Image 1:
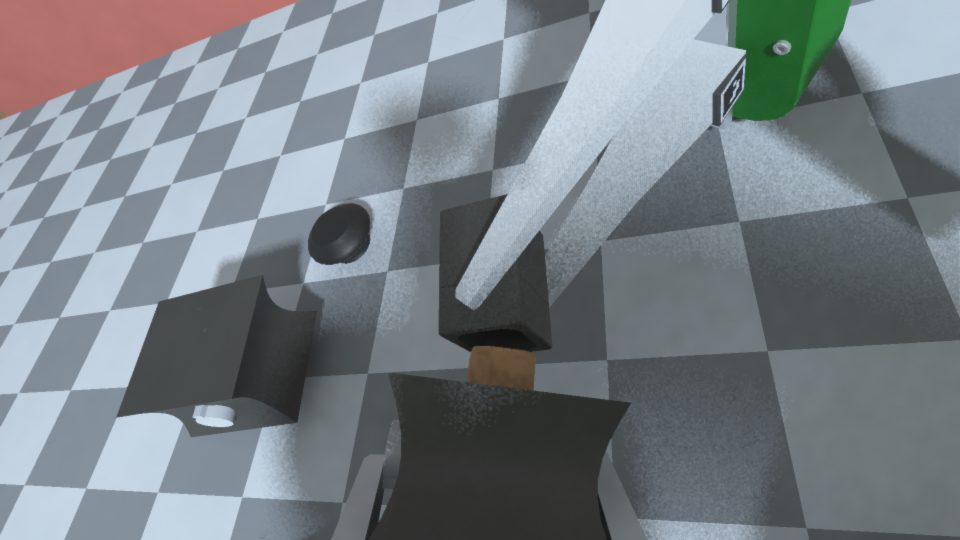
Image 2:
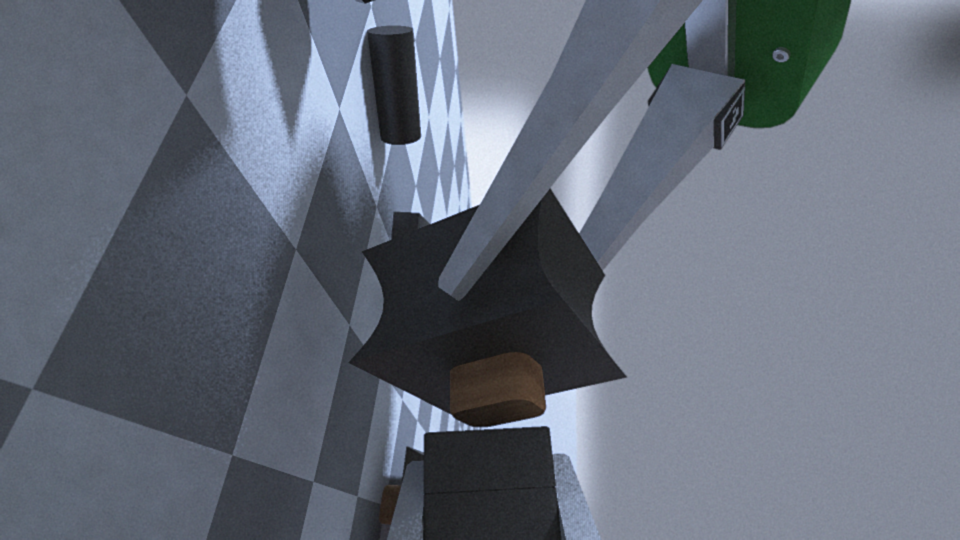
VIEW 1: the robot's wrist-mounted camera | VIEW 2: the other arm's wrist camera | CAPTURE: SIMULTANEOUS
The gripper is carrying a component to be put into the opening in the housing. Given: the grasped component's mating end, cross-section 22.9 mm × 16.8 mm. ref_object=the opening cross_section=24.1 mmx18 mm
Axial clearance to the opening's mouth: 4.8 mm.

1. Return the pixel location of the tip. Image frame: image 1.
[501, 356]
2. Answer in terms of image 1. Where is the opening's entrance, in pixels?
[498, 342]
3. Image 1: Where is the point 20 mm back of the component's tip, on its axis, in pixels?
[493, 433]
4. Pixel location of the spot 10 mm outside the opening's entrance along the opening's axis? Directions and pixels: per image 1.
[499, 378]
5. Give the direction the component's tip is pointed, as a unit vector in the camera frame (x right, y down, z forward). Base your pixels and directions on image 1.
[0.11, -0.93, 0.35]
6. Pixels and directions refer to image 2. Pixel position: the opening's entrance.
[486, 435]
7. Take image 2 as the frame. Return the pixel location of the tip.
[498, 414]
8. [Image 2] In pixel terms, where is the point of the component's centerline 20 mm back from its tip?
[494, 343]
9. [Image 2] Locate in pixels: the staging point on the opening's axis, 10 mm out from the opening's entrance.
[484, 396]
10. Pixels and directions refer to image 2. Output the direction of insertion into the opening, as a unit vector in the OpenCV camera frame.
[0.05, 0.90, -0.44]
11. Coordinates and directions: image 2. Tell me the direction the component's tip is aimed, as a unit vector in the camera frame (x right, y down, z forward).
[0.04, 0.83, -0.56]
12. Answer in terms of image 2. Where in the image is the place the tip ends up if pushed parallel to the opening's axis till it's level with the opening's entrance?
[499, 434]
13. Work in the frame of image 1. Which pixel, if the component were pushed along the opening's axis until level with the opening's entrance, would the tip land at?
[500, 338]
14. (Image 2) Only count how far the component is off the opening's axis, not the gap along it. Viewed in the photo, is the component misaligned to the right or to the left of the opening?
Right
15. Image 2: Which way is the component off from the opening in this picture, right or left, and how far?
Right, 3.3 mm
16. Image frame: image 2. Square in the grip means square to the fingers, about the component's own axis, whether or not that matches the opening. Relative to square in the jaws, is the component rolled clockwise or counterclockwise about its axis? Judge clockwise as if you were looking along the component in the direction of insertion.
Clockwise
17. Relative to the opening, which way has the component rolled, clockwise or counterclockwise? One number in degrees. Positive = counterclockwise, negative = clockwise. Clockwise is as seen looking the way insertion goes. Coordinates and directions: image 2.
-27
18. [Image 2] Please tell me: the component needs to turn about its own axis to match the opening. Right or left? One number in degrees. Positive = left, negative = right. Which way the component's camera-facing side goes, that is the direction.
-27
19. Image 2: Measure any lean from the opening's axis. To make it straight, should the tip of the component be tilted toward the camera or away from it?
The tip should be tilted 8° away from the camera.
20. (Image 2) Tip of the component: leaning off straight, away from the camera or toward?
Toward
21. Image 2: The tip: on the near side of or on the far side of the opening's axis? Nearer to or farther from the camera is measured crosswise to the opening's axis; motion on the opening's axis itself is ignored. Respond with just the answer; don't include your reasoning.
Near side
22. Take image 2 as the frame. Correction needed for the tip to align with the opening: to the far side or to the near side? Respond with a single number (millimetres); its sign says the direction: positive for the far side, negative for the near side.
1.9
